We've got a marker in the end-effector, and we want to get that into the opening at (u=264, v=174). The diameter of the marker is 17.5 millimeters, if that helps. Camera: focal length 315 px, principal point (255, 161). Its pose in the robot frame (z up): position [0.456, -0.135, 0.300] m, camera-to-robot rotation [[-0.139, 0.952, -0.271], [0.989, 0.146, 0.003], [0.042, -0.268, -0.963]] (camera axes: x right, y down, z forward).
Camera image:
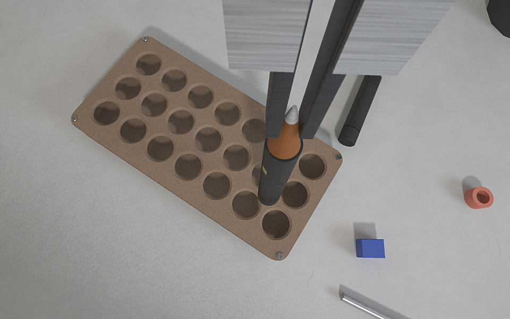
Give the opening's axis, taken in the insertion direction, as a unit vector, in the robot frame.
[0.00, 0.00, -1.00]
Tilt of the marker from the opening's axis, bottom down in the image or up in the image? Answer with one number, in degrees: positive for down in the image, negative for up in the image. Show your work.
Bottom at (268, 195)
50 mm back along its center line: (273, 179)
If it were straight, that would be at (275, 182)
The difference has a component of 3.1 px up in the image
At about 1.54 px/mm, that's 3.1 / 1.54 = 2.0 mm
Its upper end leans asin(2.0 / 50) = 2° that way, so its bottom points down in the image
Answer: 2
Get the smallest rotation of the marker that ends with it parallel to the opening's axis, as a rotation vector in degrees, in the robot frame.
[-2, 2, 0]
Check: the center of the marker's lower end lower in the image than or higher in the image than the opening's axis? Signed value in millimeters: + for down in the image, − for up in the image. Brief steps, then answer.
Bottom at (268, 195), opening at (264, 174)
Gap along the axis ≈ 26.5 mm
Pushed straight in, it lands at (266, 200)
Its miss has a component of 25.3 px down in the image
Scale that way ≈ 1.12 px/mm
Offset = 25.3 / 1.12 = 22.6 mm
Answer: 22.6
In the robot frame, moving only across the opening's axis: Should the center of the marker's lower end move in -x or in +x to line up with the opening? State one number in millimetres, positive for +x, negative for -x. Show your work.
Move right ≈ -0.8 mm, along [-0.14, 0.99, 0.00]
Move down in the image ≈ -22.6 mm, along [0.99, 0.14, 0.00]
x: -0.8 × -0.14 + -22.6 × 0.99 = -22.3 mm
Answer: -22.3
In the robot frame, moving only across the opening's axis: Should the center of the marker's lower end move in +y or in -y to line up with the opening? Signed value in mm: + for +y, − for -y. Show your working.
Move right ≈ -0.8 mm, along [-0.14, 0.99, 0.00]
Move down in the image ≈ -22.6 mm, along [0.99, 0.14, 0.00]
y: -0.8 × 0.99 + -22.6 × 0.14 = -4.0 mm
Answer: -4.0
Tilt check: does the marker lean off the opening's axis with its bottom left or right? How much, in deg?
1° right
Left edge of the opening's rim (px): (251, 174)
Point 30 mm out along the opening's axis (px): (267, 166)
